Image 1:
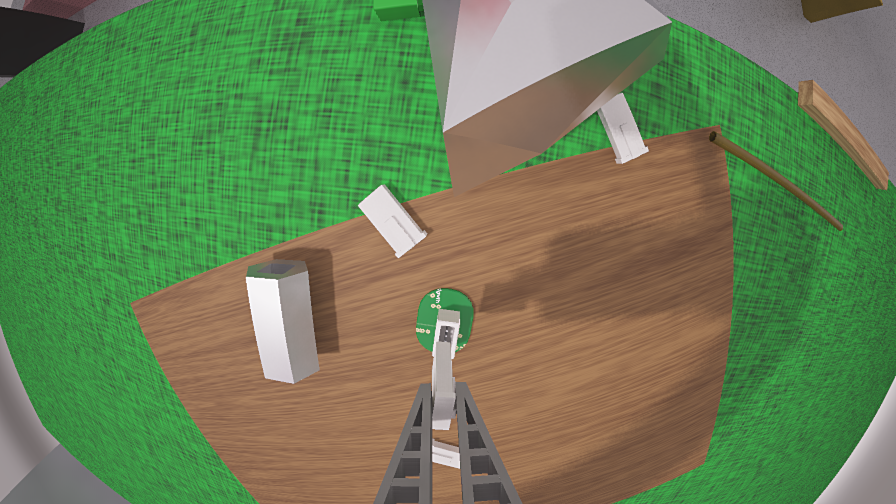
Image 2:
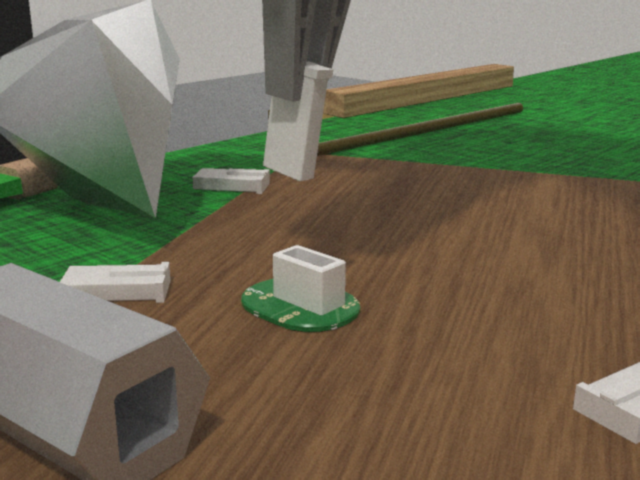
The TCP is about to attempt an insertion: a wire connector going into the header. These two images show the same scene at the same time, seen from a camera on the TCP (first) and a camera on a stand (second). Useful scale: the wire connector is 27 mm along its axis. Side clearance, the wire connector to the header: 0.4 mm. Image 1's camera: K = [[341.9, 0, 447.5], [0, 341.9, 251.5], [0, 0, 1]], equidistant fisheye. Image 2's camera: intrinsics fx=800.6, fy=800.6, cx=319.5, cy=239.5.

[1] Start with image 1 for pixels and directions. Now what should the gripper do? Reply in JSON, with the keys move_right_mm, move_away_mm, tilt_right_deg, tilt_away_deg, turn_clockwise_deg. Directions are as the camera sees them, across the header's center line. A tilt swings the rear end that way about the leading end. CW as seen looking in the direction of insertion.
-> {"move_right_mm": 1.2, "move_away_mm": 5.6, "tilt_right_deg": -4, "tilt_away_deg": -7, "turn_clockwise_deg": 1}

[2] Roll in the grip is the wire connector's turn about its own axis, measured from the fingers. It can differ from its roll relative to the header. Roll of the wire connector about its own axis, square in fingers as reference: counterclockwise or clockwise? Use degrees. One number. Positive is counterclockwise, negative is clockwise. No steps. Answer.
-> -9
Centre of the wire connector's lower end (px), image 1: (441,356)
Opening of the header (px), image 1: (445,340)
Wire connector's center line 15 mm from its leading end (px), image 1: (441,386)
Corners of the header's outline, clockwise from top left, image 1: (440,324), (455,326), (450,355), (436,353)
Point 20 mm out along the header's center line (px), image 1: (443,367)
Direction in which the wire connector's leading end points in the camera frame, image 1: [-0.03, -0.37, 0.93]
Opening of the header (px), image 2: (308,257)
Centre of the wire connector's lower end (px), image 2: (287,172)
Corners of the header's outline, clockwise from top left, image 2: (281,253), (297,247), (337,261), (321,267)
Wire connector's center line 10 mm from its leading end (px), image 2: (293,133)
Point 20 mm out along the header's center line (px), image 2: (308,180)
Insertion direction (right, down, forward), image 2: [-0.01, 0.94, 0.34]
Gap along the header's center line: 21.1 mm
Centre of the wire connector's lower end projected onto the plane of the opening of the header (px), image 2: (288,253)
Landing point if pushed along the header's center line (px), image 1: (443,328)
